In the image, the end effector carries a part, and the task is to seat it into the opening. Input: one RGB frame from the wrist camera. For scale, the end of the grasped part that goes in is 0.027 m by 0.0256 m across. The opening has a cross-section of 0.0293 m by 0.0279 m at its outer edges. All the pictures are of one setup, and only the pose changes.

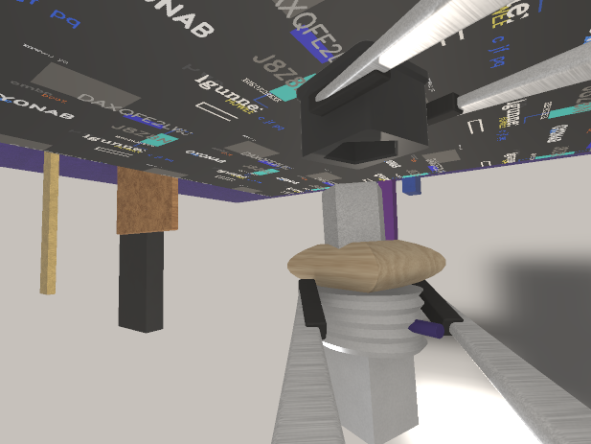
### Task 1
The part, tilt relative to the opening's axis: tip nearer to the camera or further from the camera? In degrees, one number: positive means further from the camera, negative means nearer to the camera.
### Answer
-1
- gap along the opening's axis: 0.012 m

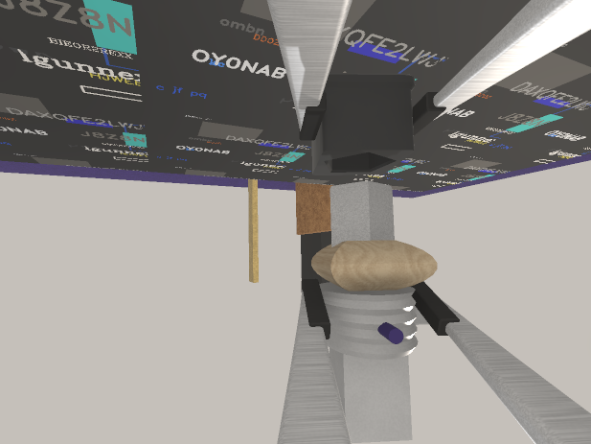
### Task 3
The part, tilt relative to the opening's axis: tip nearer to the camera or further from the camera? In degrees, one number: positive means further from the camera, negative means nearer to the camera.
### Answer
0
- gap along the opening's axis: 0.011 m

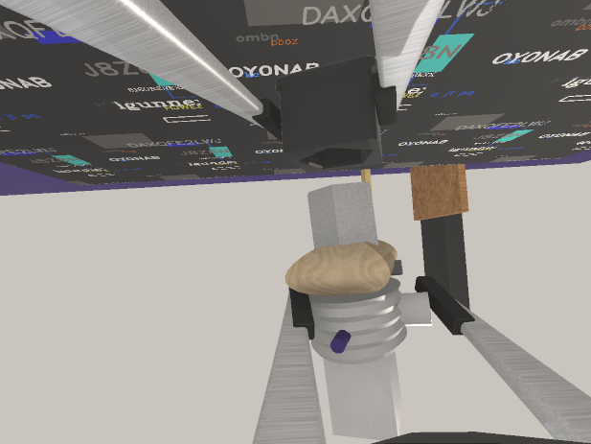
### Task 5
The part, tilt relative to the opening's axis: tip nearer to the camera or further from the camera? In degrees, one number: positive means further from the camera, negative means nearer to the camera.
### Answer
-3
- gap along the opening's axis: 0.012 m

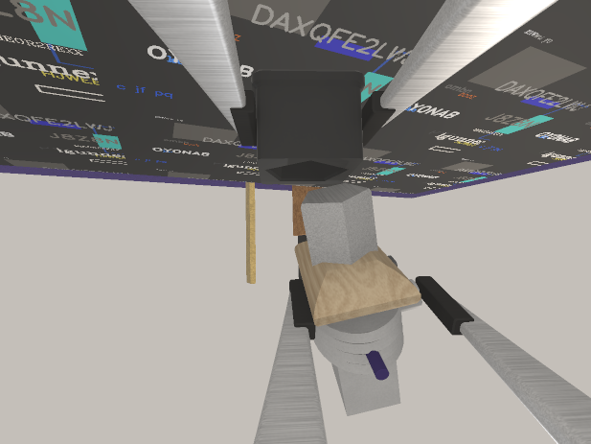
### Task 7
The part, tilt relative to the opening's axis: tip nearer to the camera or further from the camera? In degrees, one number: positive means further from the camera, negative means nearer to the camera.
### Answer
-27
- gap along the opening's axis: 0.009 m
